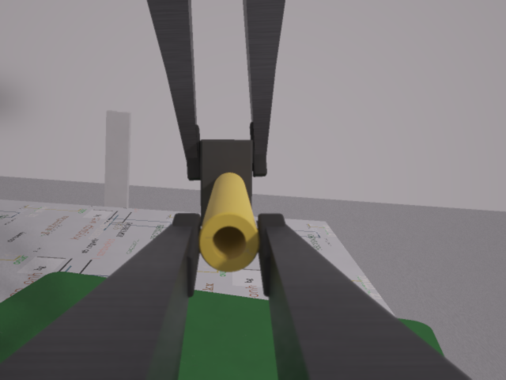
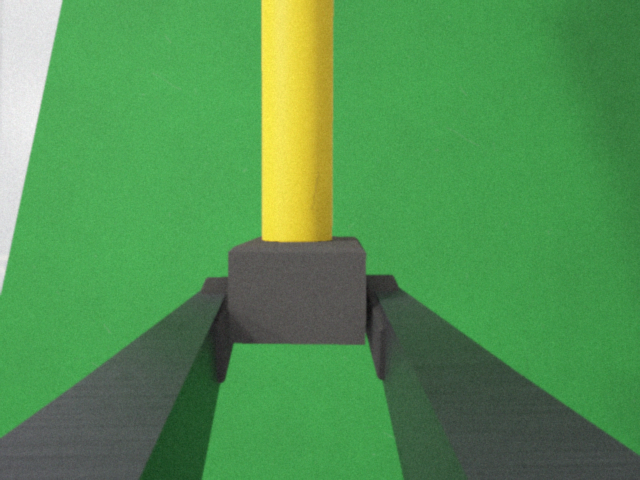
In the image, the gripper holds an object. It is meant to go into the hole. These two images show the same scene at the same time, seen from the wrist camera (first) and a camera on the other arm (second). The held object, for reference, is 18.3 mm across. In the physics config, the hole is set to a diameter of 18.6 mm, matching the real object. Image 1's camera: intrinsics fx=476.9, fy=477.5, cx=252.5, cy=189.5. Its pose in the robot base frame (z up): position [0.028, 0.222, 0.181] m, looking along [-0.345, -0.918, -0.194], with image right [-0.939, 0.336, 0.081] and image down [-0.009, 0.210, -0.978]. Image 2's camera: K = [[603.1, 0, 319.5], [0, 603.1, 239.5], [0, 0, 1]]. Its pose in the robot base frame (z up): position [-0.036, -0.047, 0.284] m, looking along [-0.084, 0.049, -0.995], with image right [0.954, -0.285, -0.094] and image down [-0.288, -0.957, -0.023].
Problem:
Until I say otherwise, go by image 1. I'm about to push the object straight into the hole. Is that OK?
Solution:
Yes. It's lined up and straight, so guide it straight in.
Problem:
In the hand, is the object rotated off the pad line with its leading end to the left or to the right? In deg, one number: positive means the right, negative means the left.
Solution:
0.0
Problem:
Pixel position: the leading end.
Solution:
(229, 188)
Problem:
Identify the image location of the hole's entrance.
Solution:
(229, 188)
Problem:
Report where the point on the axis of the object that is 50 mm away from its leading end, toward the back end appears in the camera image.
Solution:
(229, 200)
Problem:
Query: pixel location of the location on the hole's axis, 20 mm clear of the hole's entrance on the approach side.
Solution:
(229, 192)
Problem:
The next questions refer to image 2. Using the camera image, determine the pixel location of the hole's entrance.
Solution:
(297, 240)
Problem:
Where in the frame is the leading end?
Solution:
(297, 239)
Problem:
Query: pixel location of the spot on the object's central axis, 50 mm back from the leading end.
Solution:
(297, 45)
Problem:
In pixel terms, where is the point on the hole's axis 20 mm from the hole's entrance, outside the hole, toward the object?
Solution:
(297, 163)
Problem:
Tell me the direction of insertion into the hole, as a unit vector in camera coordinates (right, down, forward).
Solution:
[0.00, 1.00, 0.06]
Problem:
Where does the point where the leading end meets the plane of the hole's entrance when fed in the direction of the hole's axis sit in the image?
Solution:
(297, 240)
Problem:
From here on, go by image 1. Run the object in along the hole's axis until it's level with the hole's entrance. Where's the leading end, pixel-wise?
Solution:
(229, 188)
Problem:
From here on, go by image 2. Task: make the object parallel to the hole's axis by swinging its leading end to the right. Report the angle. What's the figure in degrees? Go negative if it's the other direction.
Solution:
0.0
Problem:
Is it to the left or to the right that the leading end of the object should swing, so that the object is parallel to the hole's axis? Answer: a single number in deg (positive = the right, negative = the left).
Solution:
0.0
